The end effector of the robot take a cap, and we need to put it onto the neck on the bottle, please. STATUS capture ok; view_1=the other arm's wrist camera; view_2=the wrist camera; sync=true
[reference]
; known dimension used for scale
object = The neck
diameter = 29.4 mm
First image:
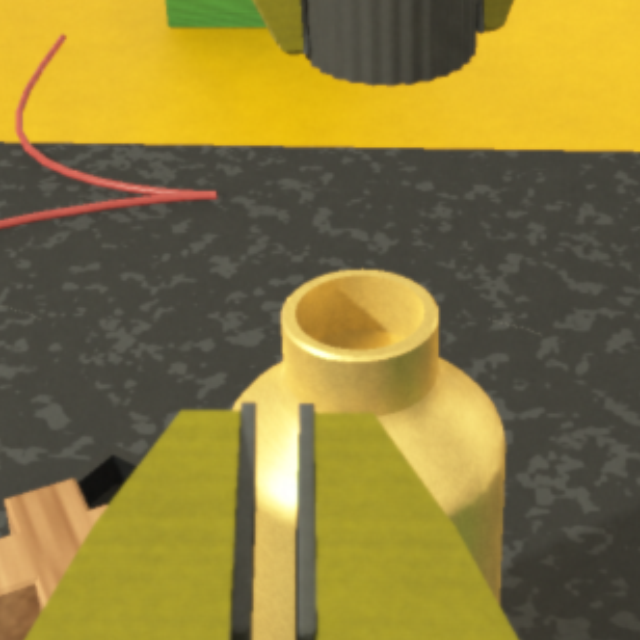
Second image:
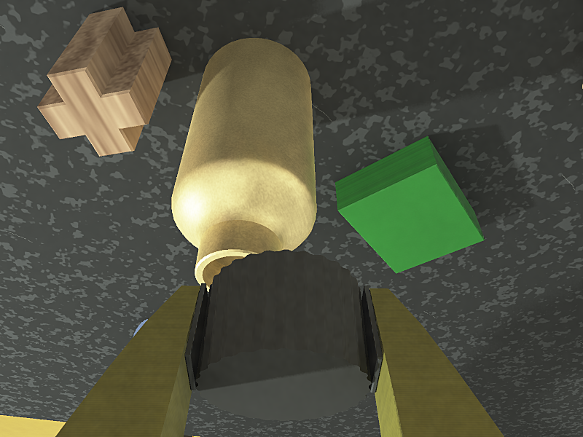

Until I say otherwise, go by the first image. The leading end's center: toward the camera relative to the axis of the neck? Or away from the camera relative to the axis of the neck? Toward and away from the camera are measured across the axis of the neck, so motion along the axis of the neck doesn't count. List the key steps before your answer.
The first image: leading end at [390, 48], neck at [359, 311]
The second image: leading end at [285, 296], neck at [237, 277]
Let g be the gap along the axis, d the offset away from the first image's camera, and s the offset to the right in the first image
s ≈ 6.8 mm
In the first image it looks 52.2 mm out along the axis: 0.82 g + 0.57 d - 0.01 s = 52.2
In the second image it looks 3.4 mm out along the axis: 0.82 g - 0.57 d + 0.06 s = 3.4
Solving: g = 33.7 mm, d = 43.2 mm
=> Away

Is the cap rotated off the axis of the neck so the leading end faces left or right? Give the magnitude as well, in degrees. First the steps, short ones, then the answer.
Leading end at [390, 48]
10 mm back along its center line: [389, 1]
If it were straight, that would be at [389, 1]
The difference has a component of 0.0 px left
At about 5.11 px/mm, that's 0.0 / 5.11 = 0.0 mm
Its back end leans asin(0.0 / 10) = 0° that way
=> 0°
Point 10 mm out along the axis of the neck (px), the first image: [358, 266]
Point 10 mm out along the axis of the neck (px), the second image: [235, 302]
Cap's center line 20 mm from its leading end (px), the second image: [283, 382]
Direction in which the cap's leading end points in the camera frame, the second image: [0.00, -0.73, 0.68]
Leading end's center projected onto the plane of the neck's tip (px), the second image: [286, 193]
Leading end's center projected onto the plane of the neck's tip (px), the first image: [391, 194]
